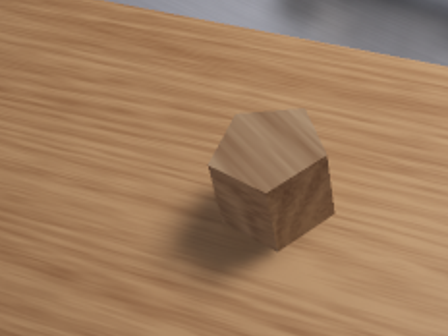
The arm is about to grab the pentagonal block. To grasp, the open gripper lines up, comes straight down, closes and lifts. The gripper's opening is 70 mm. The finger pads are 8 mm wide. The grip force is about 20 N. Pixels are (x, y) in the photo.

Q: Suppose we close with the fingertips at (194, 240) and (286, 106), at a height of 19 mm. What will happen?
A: It's held firmly, and lifts cleanly.
